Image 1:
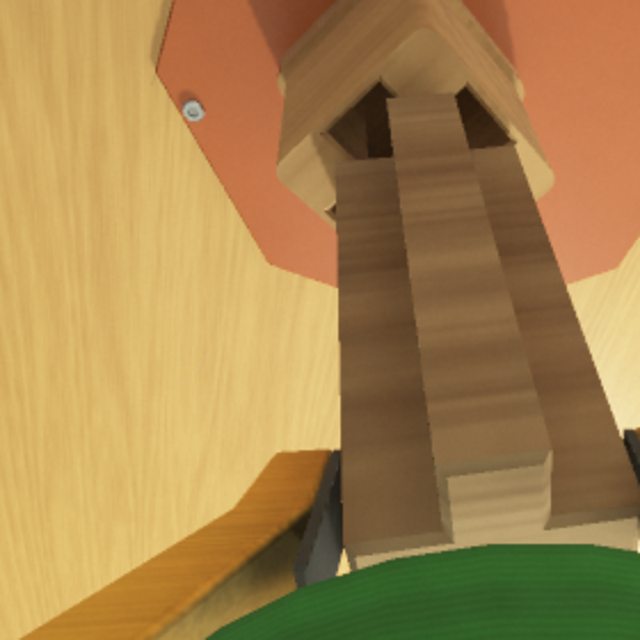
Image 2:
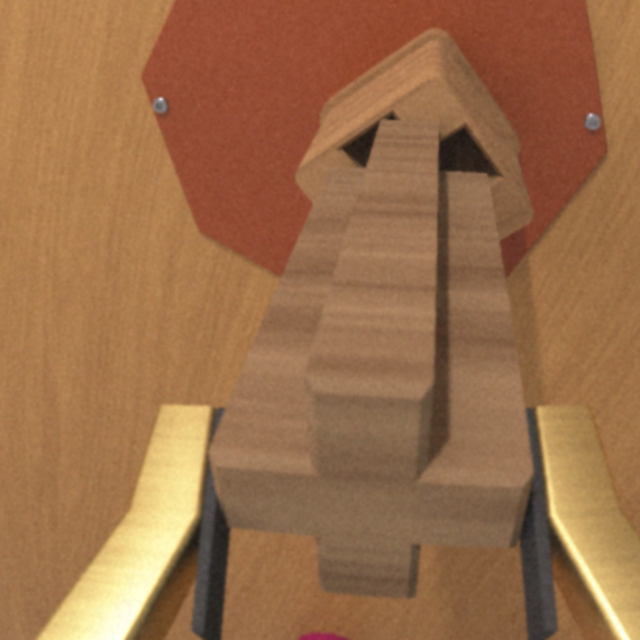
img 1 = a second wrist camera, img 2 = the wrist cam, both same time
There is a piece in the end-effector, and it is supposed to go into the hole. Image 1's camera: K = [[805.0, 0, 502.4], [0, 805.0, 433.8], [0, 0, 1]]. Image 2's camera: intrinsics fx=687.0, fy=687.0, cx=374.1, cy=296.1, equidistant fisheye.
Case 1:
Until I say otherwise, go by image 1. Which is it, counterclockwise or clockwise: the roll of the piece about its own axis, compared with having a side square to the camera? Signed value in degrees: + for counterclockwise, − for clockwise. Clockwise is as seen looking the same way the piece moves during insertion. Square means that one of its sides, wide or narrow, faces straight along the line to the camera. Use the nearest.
-5

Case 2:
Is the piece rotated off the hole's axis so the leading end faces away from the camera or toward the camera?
toward

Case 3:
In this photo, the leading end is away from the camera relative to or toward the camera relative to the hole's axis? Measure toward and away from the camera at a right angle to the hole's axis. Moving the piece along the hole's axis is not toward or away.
away

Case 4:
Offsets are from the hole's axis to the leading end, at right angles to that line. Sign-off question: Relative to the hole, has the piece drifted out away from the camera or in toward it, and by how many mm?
Out away from the camera, 0.8 mm
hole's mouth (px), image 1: x=419, y=176
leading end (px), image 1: x=428, y=180
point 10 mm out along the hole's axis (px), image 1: x=423, y=198
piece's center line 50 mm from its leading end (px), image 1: x=454, y=320
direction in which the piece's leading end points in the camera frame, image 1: [-0.15, -0.70, 0.70]
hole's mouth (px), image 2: x=414, y=195
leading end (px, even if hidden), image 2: x=407, y=193
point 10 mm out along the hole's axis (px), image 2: x=413, y=212
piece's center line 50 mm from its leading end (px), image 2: x=395, y=295
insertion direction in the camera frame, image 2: [0.09, -0.52, 0.85]
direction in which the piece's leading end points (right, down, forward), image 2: [0.09, -0.50, 0.86]
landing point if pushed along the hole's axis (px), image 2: x=407, y=192
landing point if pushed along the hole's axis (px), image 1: x=427, y=179
